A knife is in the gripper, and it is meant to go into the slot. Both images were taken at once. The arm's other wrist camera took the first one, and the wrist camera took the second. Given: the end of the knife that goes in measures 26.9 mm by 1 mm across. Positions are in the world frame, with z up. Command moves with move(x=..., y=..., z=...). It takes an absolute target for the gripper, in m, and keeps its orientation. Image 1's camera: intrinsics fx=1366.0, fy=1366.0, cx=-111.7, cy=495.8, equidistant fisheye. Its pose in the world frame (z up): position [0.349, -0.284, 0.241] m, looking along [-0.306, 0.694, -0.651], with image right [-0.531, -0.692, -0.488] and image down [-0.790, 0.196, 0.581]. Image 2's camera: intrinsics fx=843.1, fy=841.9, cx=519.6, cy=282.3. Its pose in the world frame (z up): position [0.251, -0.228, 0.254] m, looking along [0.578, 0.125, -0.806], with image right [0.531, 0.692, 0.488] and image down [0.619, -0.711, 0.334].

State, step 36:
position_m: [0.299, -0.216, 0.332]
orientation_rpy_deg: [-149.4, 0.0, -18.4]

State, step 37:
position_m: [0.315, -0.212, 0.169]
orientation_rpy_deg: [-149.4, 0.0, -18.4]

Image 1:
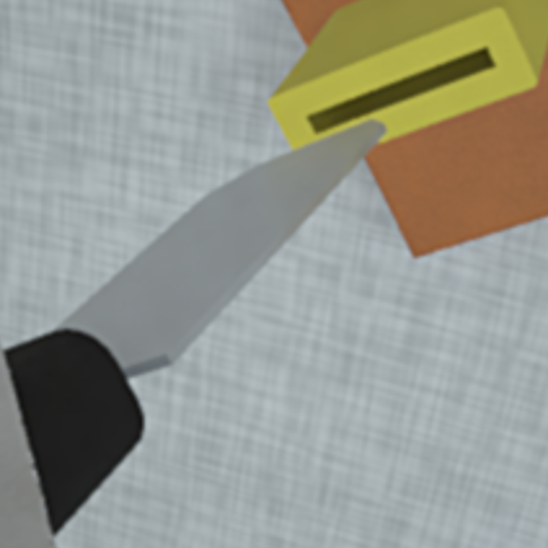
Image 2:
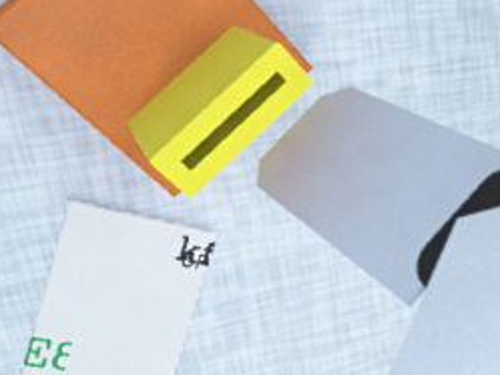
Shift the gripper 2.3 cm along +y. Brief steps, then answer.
Now at [0.315, -0.212, 0.169]
Move by [0.000, 0.023, 0.000]
x: 0.315 + 0.000 = 0.315
y: -0.212 + 0.023 = -0.189
z: 0.169 + 0.000 = 0.169
=> move(x=0.315, y=-0.189, z=0.169)
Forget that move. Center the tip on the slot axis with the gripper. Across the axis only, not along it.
move(x=0.312, y=-0.218, z=0.169)
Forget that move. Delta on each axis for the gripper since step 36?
[0.016, 0.004, -0.163]
